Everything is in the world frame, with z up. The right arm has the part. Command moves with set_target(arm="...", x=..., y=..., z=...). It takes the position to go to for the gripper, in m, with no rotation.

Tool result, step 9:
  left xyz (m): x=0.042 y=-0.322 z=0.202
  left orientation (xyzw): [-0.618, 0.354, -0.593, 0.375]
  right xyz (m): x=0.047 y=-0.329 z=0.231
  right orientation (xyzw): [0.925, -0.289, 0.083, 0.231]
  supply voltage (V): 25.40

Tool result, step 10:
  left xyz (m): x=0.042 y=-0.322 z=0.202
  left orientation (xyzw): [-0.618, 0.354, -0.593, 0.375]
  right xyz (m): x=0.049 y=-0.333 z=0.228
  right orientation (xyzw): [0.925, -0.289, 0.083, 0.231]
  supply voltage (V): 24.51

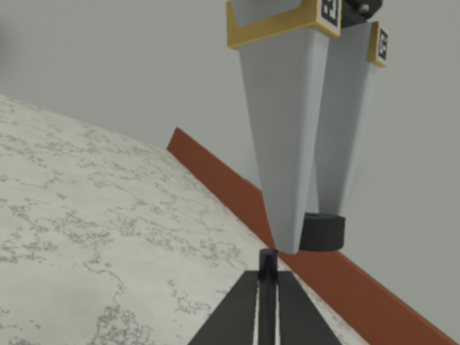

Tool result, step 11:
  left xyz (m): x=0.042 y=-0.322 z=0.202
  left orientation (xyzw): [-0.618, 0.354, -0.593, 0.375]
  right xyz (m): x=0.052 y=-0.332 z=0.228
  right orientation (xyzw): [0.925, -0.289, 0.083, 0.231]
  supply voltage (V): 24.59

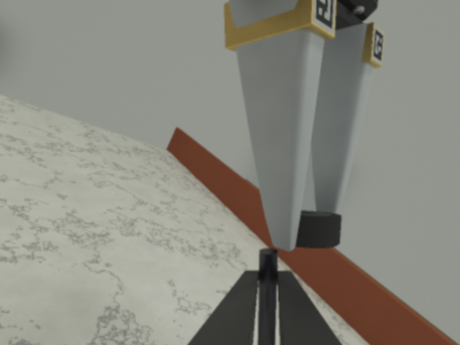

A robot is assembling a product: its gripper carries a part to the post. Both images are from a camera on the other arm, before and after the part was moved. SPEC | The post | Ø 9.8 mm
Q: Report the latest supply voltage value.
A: 24.59 V
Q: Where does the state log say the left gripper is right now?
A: x=0.042 y=-0.322 z=0.202
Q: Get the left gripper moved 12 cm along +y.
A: set_target(arm="left", x=0.042, y=-0.202, z=0.202)
